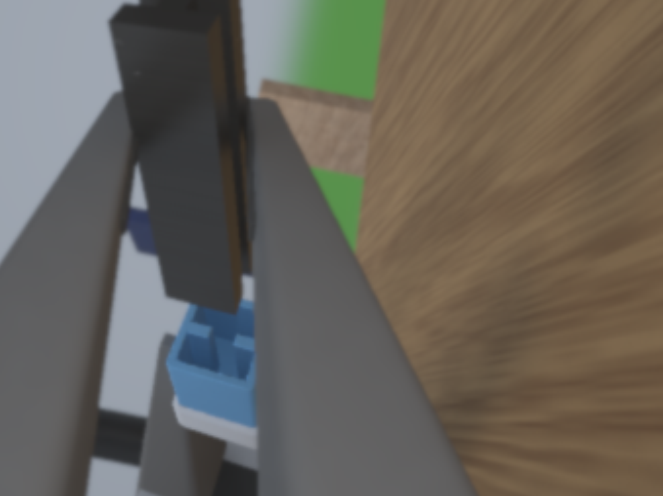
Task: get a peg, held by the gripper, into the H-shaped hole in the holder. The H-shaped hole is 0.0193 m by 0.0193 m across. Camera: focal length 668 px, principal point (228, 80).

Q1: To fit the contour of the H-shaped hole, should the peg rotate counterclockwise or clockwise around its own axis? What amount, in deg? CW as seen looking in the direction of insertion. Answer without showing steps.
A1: 0.4° clockwise

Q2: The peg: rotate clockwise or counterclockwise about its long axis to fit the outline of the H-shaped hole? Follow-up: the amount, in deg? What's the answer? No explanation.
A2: 0.4° clockwise

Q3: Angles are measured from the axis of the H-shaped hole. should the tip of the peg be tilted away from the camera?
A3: yes

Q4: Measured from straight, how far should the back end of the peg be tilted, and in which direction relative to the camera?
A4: 3.0°, toward the camera

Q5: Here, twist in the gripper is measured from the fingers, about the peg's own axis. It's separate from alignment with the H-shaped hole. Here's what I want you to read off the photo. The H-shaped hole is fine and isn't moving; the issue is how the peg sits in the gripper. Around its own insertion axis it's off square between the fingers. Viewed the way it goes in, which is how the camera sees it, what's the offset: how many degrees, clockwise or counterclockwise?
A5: 18.7 degrees clockwise

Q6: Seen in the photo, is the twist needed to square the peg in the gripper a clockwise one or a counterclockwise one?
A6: It's a counterclockwise twist.

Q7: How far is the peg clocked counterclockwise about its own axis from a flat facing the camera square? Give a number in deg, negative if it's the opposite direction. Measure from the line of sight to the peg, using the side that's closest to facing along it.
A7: -25.8

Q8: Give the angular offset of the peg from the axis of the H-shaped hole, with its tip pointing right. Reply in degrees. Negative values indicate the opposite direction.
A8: -1.6

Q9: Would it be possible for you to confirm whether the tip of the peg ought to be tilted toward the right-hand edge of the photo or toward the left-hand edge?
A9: It ought to be tilted toward the right-hand edge.

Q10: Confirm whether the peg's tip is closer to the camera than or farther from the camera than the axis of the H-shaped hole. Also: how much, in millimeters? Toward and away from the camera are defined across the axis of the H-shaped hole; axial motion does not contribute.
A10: 0.5 mm farther

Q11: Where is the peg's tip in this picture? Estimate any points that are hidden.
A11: (212, 275)

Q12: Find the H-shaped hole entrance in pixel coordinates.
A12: (222, 335)

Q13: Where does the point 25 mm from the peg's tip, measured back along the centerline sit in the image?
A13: (203, 205)

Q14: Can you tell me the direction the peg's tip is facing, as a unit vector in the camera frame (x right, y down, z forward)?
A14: [0.07, 0.79, 0.61]

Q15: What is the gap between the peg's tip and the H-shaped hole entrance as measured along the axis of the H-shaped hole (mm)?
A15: 27.7

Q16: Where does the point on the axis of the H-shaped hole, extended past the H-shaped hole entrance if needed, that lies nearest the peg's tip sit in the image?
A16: (212, 277)

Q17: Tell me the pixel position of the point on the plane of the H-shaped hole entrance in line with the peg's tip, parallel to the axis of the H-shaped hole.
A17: (223, 333)
